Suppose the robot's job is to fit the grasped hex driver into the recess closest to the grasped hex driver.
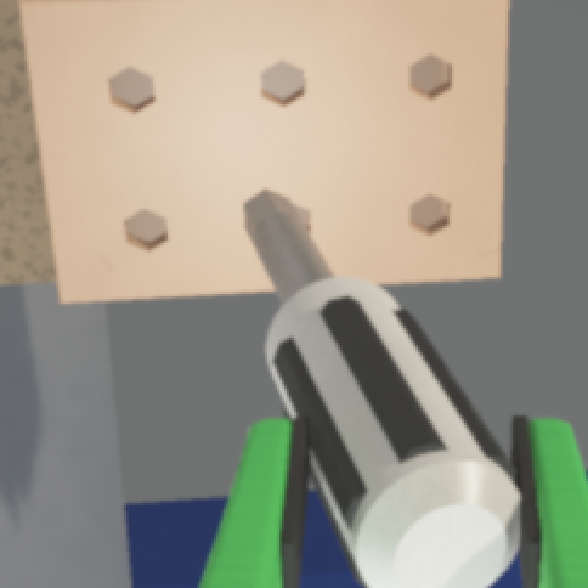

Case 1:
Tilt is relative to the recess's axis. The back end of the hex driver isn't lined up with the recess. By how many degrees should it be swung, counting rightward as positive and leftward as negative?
-10°
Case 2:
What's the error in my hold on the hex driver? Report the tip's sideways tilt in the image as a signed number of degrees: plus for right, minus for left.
-10°
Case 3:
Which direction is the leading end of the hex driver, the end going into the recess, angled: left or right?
left
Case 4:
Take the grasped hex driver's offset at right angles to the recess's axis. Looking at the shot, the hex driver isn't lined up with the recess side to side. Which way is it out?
Left
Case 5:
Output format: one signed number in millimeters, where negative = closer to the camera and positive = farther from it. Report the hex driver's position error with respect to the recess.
5.8
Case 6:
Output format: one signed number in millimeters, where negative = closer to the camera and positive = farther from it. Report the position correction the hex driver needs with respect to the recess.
-5.8
